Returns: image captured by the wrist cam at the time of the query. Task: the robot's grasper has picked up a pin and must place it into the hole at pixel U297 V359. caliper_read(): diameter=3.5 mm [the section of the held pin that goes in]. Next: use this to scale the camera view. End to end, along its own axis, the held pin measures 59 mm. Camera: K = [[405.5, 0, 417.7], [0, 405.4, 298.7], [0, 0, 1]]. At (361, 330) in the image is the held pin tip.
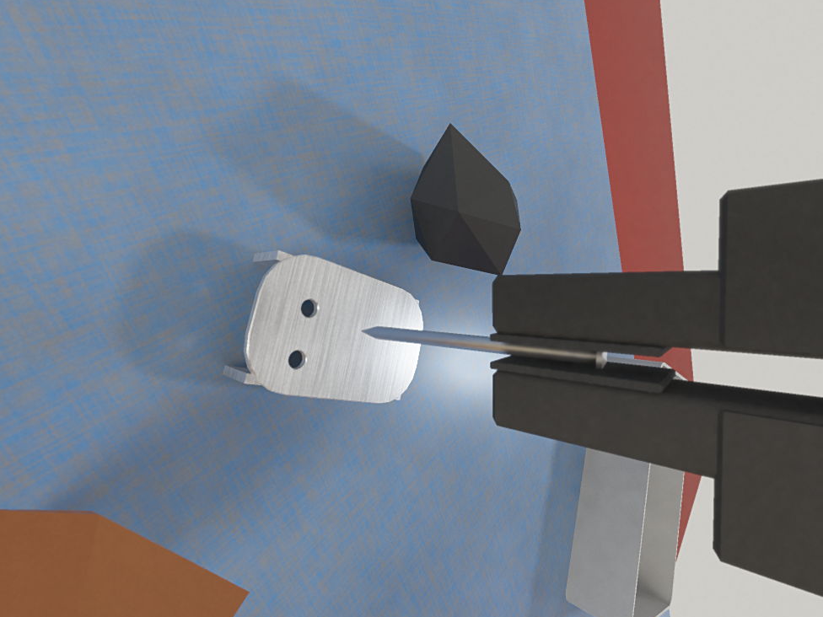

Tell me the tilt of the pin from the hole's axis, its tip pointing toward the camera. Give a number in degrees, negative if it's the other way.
14
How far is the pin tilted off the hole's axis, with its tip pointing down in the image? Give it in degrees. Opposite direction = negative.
2
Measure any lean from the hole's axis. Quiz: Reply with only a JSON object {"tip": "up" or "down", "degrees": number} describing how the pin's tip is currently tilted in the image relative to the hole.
{"tip": "down", "degrees": 2}
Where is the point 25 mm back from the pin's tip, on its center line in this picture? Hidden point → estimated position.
(445, 339)
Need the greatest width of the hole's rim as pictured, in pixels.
19
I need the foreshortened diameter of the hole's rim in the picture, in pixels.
17
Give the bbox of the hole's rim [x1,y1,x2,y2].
[289, 350, 306, 369]
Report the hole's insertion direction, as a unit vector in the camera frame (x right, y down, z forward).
[-0.70, -0.02, 0.71]
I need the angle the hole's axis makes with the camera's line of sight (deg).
30
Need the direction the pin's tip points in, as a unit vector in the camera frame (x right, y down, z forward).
[-0.86, -0.04, 0.51]
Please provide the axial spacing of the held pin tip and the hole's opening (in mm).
31.4
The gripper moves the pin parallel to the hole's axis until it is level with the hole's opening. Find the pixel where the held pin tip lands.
(302, 323)
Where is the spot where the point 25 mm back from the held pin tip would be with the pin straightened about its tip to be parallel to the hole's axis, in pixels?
(430, 339)
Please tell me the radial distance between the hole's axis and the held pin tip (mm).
11.6
